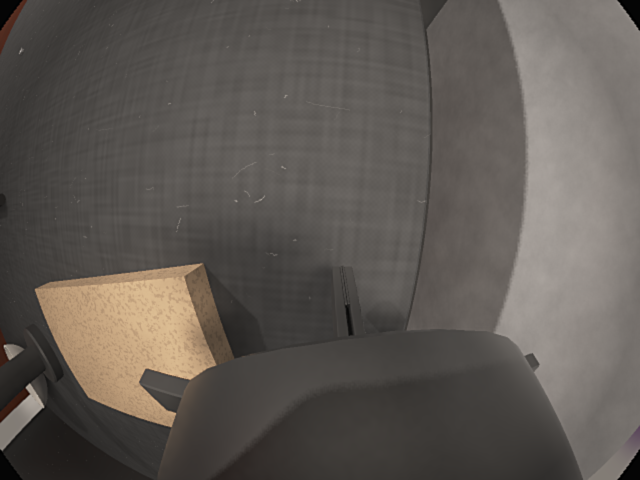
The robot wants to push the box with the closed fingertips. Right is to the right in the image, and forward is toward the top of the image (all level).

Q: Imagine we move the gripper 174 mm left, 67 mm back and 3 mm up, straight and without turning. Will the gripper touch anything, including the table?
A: Yes.
